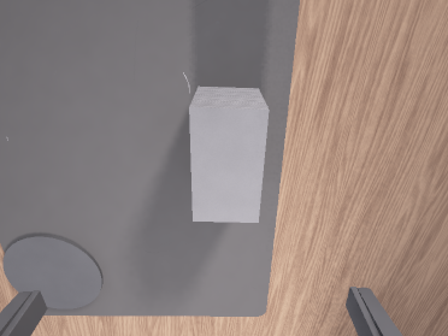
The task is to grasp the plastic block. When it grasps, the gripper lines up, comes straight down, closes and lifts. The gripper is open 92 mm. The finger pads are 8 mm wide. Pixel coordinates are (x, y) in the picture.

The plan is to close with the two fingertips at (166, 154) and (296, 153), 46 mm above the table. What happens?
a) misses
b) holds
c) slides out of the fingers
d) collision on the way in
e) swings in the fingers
b
